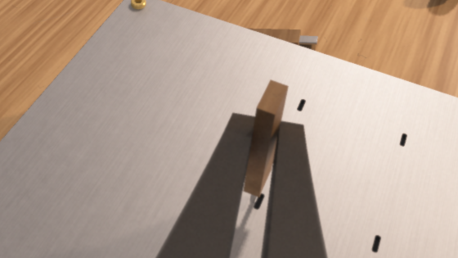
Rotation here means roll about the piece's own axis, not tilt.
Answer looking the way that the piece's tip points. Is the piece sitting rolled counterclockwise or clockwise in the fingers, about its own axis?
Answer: Clockwise
